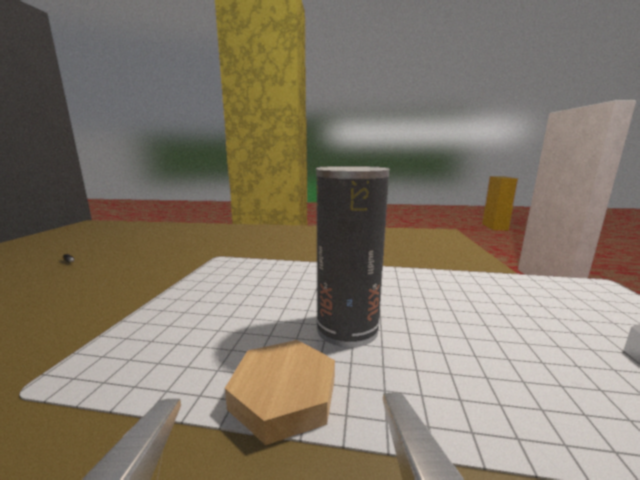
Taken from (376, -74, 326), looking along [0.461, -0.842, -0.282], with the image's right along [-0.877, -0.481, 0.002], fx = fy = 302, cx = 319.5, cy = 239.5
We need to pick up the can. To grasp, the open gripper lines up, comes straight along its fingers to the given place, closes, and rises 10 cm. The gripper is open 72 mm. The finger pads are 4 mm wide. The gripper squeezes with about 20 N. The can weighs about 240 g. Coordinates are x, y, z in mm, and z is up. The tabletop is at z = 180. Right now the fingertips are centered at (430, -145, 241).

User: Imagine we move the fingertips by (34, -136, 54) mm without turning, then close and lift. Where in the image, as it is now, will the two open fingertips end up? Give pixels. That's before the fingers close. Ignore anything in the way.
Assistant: (301, 196) and (398, 195)

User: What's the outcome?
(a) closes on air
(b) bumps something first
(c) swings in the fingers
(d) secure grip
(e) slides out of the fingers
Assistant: d

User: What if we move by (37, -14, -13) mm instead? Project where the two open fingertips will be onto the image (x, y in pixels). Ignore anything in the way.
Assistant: (159, 372) and (314, 369)
